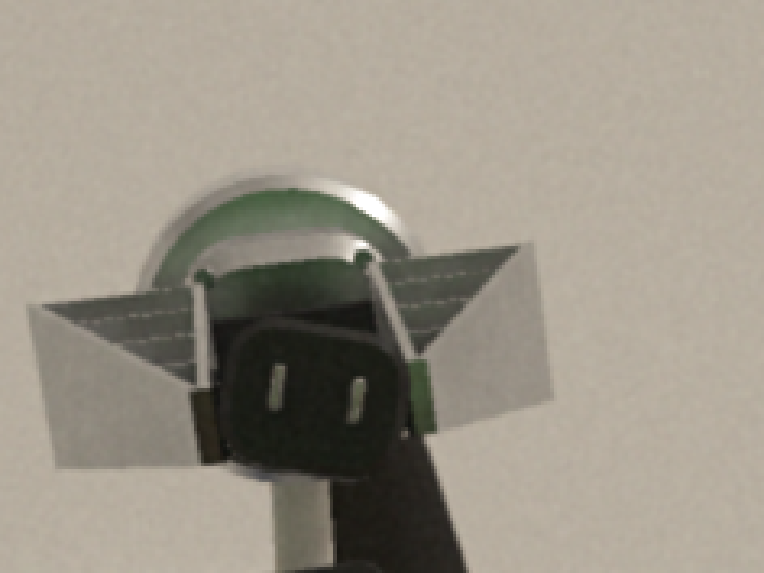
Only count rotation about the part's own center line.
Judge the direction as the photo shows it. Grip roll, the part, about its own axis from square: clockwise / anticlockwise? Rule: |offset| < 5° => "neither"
Clockwise
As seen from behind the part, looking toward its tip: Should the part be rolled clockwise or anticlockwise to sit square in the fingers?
Clockwise
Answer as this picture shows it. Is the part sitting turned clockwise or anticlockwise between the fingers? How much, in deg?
18° clockwise
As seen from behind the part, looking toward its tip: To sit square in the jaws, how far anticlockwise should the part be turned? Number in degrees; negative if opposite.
-18
